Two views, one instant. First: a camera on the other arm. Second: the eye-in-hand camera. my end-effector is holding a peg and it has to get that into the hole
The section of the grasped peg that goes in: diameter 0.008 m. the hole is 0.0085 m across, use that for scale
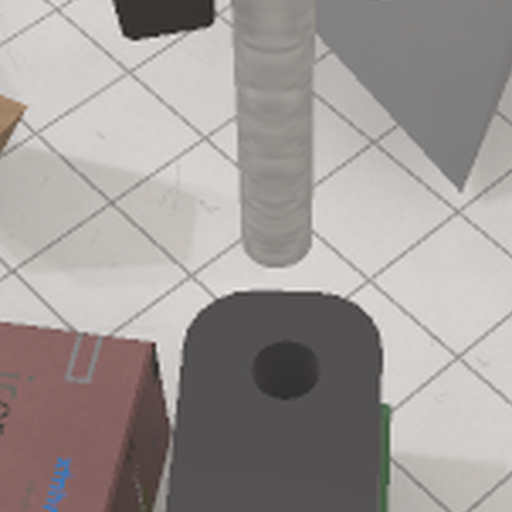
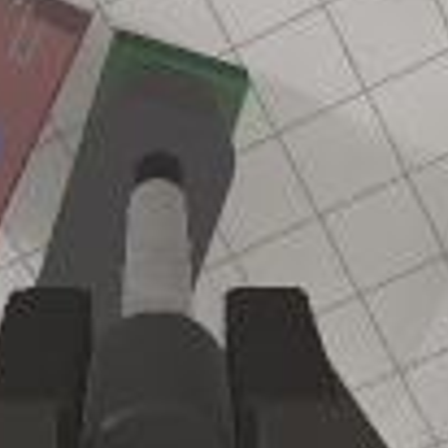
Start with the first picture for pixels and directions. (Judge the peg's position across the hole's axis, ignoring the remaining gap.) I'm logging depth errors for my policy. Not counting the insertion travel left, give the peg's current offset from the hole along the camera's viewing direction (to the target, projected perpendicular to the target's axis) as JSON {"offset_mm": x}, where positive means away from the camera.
{"offset_mm": 3.2}
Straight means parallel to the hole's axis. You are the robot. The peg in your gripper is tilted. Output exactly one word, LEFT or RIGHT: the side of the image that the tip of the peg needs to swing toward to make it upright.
RIGHT
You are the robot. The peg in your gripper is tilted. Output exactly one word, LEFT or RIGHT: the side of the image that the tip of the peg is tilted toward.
LEFT
